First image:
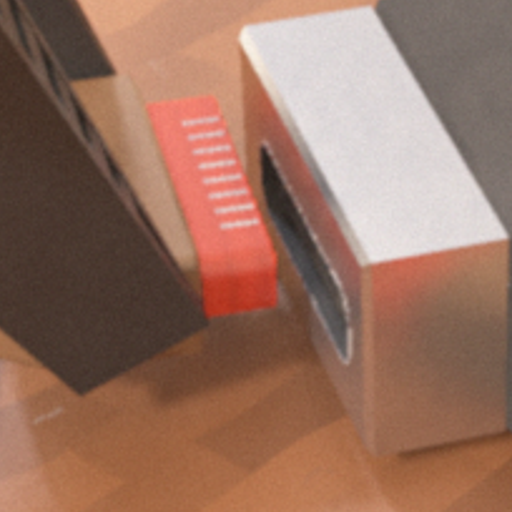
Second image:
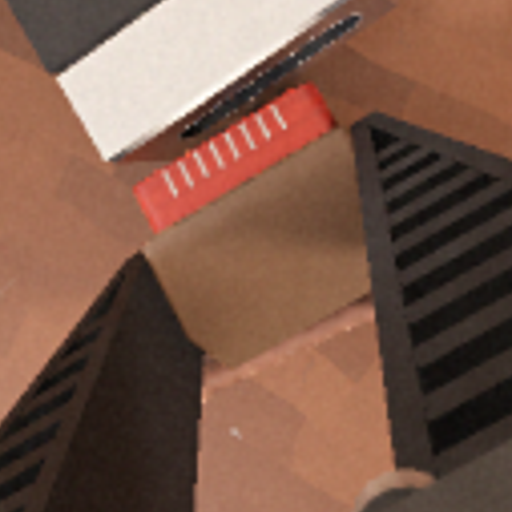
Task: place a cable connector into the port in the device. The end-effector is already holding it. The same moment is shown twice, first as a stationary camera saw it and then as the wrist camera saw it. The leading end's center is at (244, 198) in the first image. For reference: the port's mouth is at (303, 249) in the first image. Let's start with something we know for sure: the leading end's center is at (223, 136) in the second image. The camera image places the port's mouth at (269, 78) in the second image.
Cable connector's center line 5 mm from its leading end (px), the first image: (192, 206)
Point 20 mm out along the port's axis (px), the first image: (92, 287)
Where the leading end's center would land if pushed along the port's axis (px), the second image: (212, 117)
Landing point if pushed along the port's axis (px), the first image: (274, 193)
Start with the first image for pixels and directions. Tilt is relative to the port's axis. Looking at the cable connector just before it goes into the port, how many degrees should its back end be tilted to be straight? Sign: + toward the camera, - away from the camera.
+2°
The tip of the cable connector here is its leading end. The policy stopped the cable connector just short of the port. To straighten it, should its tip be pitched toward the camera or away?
Its tip should be pitched away from the camera.
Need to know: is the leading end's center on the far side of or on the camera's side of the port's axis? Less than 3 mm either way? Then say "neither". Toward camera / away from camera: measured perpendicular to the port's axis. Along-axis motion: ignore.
Far side
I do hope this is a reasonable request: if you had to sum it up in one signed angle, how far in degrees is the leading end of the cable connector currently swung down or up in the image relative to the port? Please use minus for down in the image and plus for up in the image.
-2°
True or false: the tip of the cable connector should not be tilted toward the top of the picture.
False
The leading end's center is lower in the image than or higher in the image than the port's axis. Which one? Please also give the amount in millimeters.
5.6 mm higher
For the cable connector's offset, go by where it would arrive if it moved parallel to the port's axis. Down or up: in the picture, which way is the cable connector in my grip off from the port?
up
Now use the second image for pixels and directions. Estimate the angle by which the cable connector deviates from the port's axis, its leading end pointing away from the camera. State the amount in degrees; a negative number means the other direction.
-1
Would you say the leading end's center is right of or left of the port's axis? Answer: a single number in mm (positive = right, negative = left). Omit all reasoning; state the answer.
-9.2
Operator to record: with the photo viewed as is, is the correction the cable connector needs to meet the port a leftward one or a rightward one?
Rightward
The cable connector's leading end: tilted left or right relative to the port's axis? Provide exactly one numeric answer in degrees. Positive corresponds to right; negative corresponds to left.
+3
